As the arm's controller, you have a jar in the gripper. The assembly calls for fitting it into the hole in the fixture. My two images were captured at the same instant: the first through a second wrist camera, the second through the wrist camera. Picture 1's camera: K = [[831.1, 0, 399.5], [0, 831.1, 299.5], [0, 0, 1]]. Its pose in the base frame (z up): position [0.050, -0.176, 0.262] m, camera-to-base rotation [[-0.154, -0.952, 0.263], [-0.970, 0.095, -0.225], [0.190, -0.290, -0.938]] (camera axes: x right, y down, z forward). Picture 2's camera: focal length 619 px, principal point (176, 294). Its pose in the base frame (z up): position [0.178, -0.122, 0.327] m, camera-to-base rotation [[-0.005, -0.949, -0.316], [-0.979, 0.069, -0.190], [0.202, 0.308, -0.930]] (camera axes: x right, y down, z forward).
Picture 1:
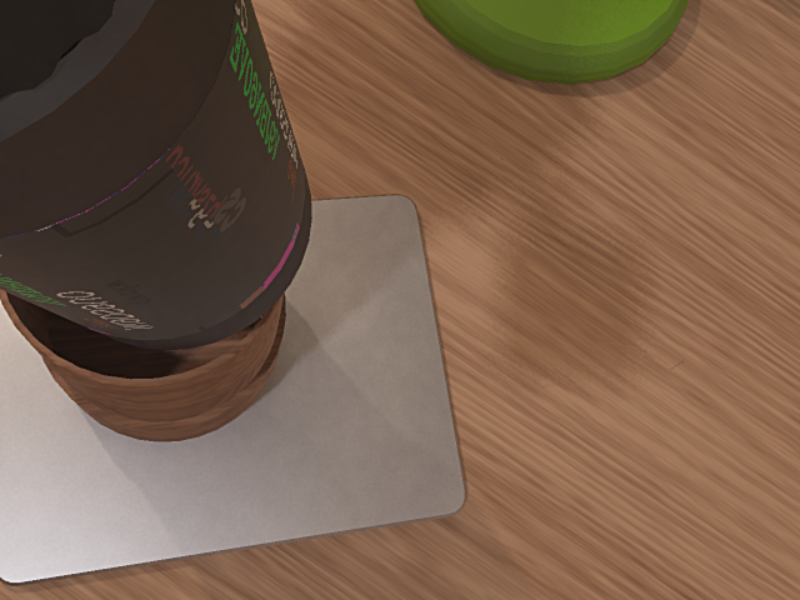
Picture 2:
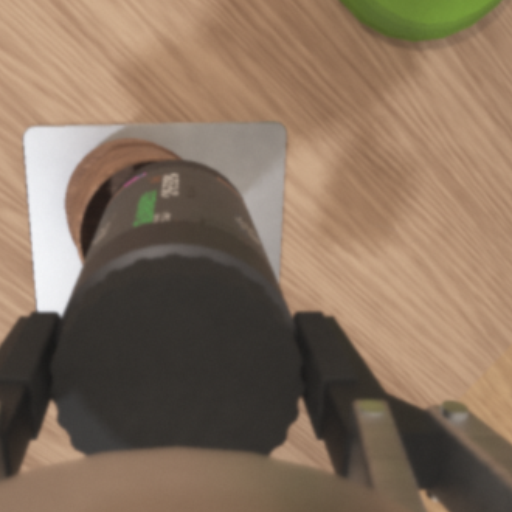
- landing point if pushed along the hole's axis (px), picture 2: (173, 229)
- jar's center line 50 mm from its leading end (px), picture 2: (176, 276)

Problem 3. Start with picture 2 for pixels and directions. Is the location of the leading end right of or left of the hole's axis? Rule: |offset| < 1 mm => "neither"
right

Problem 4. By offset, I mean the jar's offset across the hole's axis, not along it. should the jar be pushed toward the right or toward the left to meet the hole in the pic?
toward the left
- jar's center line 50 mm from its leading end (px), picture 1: (96, 126)
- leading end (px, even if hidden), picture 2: (176, 232)
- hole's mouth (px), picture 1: (146, 244)
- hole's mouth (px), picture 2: (155, 236)
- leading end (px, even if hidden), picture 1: (178, 217)

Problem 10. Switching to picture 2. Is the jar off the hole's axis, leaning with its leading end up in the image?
yes

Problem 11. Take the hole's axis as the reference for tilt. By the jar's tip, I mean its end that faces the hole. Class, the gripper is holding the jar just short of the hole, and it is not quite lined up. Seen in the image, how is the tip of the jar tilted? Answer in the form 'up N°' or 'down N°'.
up 4°

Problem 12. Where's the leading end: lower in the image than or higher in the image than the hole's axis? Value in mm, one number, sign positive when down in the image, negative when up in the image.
-3

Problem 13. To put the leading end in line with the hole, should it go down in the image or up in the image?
down
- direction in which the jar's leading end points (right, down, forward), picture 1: [0.00, 0.20, 0.98]
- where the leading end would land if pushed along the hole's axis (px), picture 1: (180, 229)
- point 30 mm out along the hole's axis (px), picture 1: (130, 188)

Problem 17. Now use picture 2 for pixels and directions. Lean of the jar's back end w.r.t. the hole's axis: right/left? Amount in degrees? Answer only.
left, 12°

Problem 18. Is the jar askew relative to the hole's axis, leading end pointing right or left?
right
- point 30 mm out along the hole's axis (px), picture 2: (169, 255)

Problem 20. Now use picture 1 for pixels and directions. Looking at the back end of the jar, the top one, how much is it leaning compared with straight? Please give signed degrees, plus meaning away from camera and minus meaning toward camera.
-3°

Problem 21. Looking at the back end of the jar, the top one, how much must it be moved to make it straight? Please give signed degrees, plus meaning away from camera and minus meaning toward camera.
+3°
